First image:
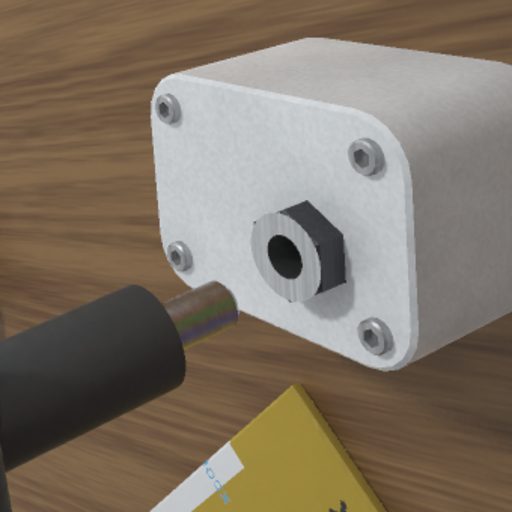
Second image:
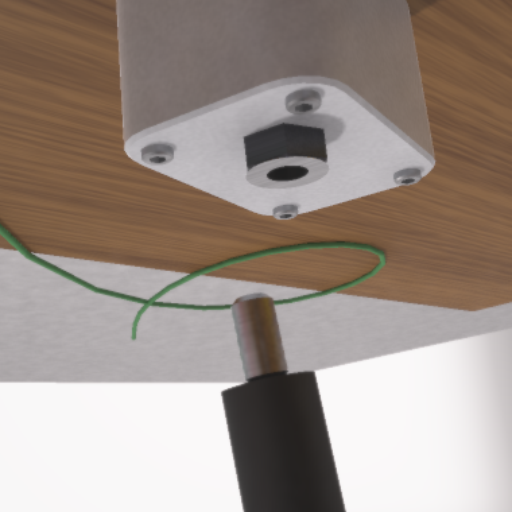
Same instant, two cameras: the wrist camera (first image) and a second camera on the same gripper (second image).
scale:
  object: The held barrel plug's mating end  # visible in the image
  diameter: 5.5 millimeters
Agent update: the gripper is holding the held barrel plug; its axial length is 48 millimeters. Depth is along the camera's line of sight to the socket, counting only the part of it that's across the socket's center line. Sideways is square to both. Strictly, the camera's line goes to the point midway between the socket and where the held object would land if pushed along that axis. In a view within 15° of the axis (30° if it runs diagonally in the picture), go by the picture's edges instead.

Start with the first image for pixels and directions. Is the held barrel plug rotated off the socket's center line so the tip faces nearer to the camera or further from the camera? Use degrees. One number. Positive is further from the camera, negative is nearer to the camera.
-5.7
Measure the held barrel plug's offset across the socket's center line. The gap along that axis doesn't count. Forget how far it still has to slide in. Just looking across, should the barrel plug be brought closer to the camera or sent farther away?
farther away
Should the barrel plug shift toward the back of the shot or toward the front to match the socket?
Toward the back
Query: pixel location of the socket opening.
(284, 257)
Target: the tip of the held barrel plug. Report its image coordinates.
(227, 301)
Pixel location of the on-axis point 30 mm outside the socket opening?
(105, 329)
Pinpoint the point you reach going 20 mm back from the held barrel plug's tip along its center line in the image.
(84, 367)
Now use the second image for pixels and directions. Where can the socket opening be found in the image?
(287, 173)
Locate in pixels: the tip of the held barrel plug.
(250, 297)
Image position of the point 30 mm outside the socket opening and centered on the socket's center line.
(312, 385)
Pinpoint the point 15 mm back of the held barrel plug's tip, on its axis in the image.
(274, 414)
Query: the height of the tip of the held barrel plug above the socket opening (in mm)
19
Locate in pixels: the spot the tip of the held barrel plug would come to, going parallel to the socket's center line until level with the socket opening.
(237, 161)
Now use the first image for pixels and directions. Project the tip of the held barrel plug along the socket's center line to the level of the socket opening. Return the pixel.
(337, 255)
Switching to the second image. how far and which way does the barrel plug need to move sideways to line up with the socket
7 mm right
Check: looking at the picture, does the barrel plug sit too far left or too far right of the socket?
Too far left
